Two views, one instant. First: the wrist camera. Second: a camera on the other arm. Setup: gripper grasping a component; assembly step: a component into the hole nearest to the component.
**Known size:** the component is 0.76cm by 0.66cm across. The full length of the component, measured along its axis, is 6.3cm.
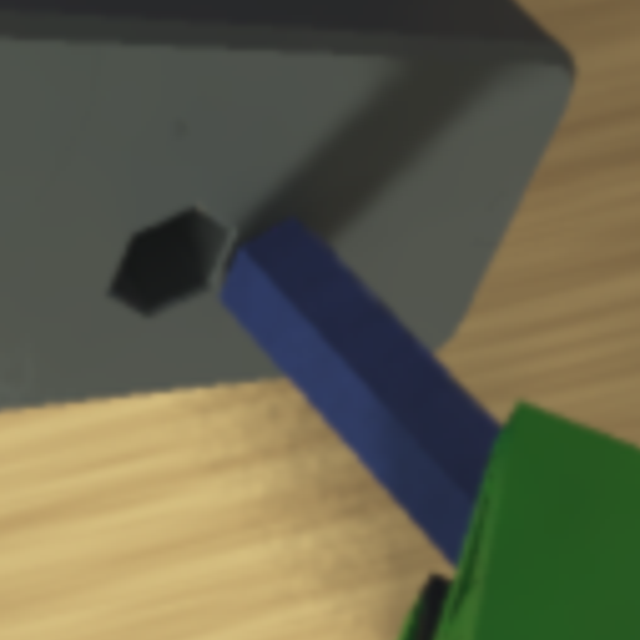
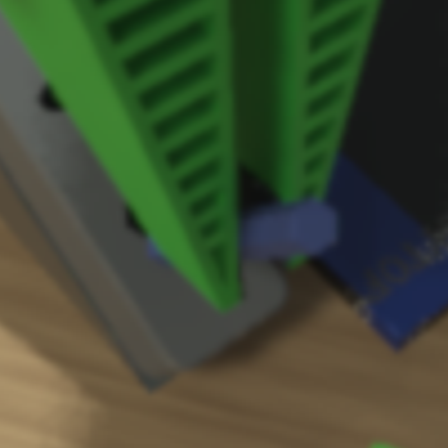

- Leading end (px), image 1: (267, 263)
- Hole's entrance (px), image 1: (173, 262)
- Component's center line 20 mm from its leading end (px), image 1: (466, 481)
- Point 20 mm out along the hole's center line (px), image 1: (330, 500)
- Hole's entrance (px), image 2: (145, 215)
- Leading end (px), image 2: (165, 245)
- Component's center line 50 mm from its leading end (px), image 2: (278, 230)
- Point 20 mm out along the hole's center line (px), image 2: (173, 193)
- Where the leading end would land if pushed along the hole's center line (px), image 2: (165, 246)
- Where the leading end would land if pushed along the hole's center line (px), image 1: (263, 258)
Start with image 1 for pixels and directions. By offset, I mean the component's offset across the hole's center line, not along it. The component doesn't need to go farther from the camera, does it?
No, it doesn't.
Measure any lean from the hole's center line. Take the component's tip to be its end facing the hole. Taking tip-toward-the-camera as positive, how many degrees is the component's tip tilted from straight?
6 degrees
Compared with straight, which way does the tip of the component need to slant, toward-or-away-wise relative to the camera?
Away from the camera
